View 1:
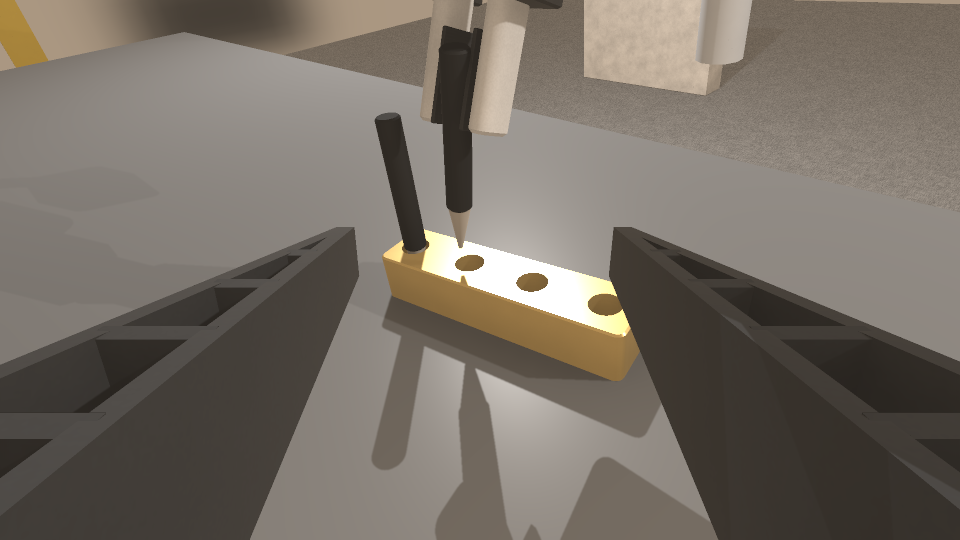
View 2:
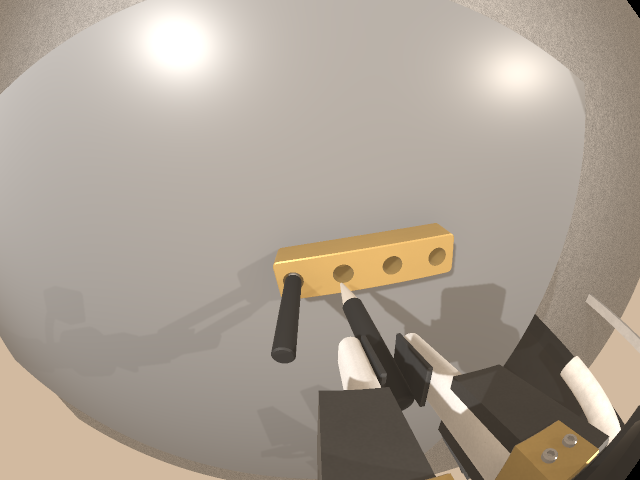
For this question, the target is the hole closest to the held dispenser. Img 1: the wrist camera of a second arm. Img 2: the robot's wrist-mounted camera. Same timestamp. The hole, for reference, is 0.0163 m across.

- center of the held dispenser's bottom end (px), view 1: (460, 247)
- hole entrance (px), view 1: (469, 262)
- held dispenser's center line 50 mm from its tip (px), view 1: (458, 164)
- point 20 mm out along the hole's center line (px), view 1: (464, 231)
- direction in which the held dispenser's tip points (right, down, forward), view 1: [-0.01, 0.75, 0.66]
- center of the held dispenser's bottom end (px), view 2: (341, 284)
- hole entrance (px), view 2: (343, 273)
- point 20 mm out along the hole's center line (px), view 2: (346, 288)
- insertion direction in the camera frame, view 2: [0.01, -0.37, 0.93]
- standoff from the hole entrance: 11 mm
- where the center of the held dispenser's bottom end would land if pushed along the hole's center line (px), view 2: (340, 276)
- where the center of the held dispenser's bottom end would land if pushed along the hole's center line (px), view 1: (463, 263)

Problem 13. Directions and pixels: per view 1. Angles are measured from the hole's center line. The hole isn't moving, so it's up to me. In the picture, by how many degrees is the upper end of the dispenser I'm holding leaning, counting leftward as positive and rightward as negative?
-5.9°

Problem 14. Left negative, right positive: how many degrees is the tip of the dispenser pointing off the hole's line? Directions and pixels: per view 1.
-5.9°

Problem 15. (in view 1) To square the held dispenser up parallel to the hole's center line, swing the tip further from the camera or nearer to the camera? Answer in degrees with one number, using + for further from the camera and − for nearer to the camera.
-7.6

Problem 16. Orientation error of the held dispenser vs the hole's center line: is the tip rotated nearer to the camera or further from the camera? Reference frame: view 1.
further
